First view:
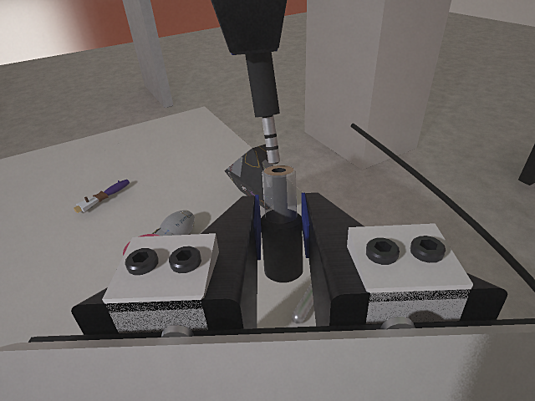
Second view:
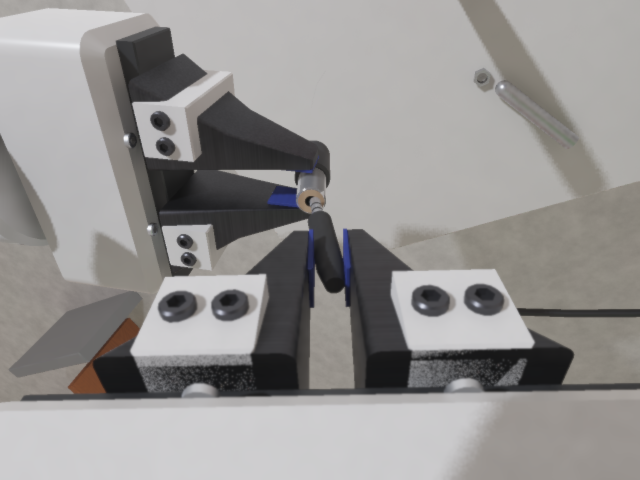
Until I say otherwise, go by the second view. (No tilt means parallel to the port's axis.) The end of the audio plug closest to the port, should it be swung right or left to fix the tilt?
It should be swung right.
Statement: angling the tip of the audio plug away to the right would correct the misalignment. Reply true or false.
true
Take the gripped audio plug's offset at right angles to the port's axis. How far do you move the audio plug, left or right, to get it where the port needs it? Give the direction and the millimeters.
1.2 mm left
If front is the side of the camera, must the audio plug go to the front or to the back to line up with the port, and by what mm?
To the back, 1.2 mm.
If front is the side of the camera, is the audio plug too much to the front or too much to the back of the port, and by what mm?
Too much to the front, 1.2 mm.
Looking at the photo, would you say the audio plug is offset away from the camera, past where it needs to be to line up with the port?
No
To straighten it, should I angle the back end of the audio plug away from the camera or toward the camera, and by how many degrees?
Away from the camera, 6 degrees
